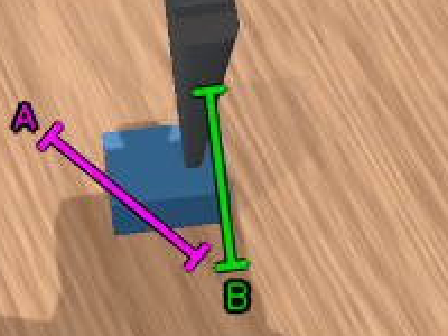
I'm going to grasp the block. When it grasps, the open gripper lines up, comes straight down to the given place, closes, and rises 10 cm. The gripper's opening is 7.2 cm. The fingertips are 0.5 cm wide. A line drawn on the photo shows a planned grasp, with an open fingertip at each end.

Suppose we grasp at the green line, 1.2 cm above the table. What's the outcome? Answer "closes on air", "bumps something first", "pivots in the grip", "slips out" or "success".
success
